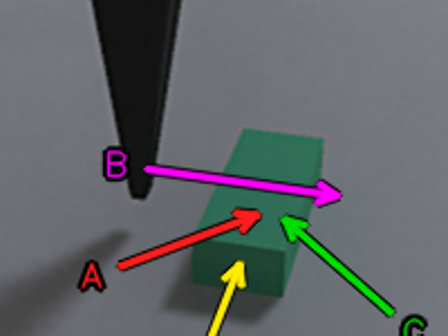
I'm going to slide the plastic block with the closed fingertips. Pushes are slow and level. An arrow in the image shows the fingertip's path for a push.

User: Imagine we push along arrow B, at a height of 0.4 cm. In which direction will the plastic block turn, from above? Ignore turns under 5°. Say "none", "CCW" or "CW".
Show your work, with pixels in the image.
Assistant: The push goes from (147, 169) to (336, 195).
In the image, it goes mostly right.
The center of mass is at (261, 206). Projected to the push's height, it's at (261, 215).
The push's line passes above the center of mass.
Pushing right, above the center of mass, turns it clockwise.
Answer: CW
